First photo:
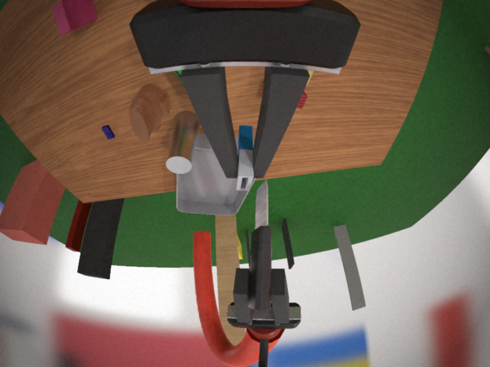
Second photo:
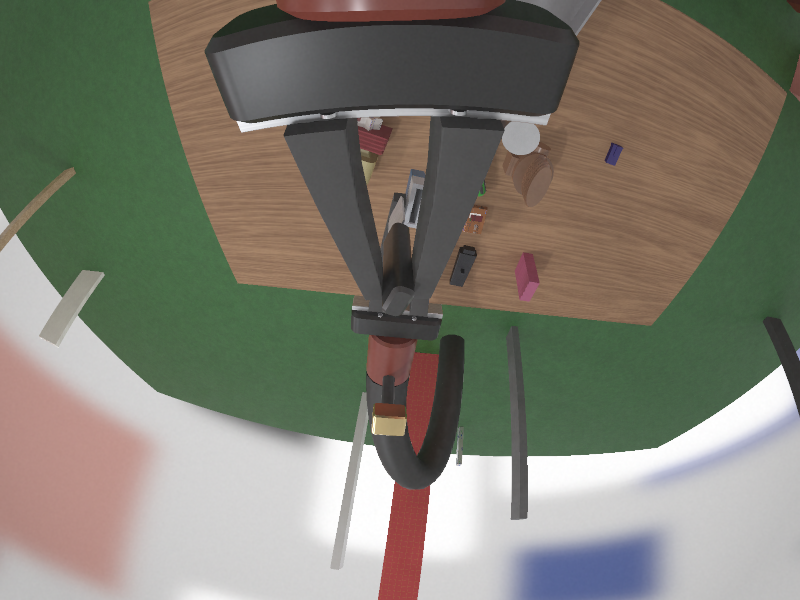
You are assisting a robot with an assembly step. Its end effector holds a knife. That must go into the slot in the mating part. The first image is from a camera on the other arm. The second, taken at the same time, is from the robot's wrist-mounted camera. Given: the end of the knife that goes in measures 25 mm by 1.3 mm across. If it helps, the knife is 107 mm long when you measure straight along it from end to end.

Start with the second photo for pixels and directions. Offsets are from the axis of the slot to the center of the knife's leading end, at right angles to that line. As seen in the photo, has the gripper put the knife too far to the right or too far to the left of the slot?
It has put it too far to the left.
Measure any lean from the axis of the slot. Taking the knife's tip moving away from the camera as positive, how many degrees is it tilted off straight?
-8°
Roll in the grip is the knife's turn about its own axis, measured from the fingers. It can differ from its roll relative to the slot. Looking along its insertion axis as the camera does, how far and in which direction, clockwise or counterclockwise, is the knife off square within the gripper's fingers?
It's 25° clockwise off square in the fingers.
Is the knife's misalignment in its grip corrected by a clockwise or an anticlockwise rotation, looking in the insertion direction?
Anticlockwise
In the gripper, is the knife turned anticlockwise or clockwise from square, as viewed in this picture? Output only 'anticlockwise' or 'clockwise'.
clockwise
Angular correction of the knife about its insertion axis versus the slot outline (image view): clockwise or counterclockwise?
counterclockwise
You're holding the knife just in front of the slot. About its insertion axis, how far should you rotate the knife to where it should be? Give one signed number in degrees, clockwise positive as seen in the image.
-13°
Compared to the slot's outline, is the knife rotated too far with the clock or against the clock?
with
